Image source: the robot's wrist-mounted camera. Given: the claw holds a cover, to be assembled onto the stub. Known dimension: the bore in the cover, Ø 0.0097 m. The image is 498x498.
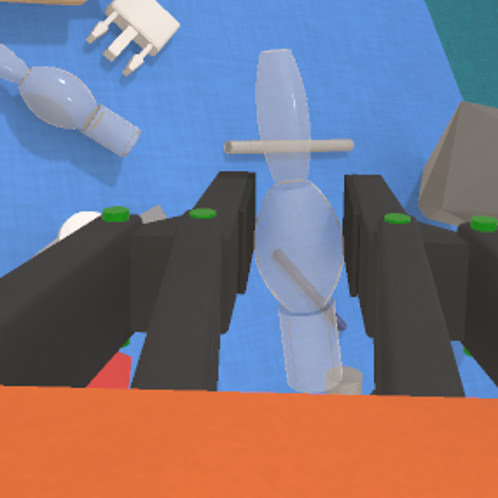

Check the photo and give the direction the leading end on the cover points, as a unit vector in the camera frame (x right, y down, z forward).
[0.12, 0.98, 0.16]

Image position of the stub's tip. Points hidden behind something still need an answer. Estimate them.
(344, 374)

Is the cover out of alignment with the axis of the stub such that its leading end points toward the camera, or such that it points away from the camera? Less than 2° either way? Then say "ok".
ok

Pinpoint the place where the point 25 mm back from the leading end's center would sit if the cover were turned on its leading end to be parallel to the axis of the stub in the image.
(318, 280)

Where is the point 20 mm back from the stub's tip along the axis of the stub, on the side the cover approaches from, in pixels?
(346, 297)

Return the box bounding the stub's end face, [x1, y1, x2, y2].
[326, 365, 362, 383]

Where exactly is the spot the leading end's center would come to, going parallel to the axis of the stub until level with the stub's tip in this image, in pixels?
(315, 382)

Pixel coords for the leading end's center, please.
(315, 378)

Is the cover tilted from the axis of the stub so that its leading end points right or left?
Right

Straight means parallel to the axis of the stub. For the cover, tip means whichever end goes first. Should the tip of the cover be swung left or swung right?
It should be swung left.

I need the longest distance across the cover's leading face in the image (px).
55

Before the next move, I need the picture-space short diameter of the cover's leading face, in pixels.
28

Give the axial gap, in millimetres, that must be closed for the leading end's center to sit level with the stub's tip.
1.1 mm

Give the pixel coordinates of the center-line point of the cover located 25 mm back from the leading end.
(303, 281)

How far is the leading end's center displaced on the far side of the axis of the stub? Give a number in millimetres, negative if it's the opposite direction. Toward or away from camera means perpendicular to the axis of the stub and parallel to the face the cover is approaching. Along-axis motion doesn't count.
-4.8

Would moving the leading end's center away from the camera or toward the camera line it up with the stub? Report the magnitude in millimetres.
4.8 mm away
